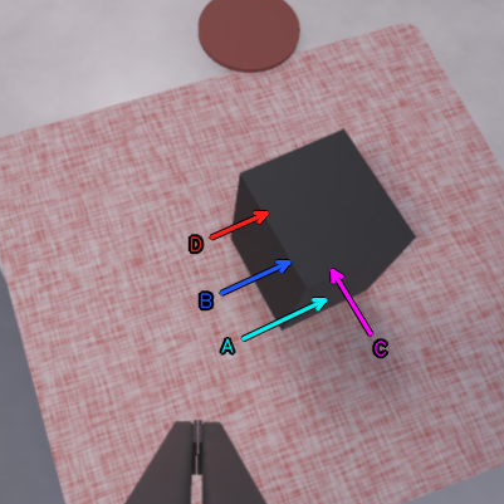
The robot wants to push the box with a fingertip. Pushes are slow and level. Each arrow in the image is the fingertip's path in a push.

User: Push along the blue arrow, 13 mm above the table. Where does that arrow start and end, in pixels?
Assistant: From [221, 293] to [288, 262]

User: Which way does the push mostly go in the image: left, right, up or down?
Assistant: right

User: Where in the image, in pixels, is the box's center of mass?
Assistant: [310, 238]

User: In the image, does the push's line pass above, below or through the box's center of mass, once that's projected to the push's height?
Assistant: Through it

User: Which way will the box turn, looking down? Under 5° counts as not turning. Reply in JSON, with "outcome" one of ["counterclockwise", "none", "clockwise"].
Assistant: {"outcome": "none"}
